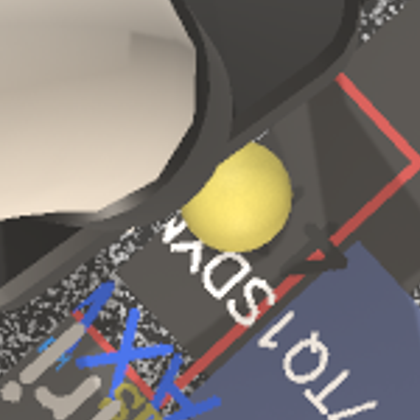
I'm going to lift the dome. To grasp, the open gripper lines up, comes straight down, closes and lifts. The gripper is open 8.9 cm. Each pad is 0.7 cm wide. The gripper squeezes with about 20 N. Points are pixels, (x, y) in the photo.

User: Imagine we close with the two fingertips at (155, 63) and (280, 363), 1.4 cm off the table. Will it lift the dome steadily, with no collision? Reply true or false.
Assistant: false
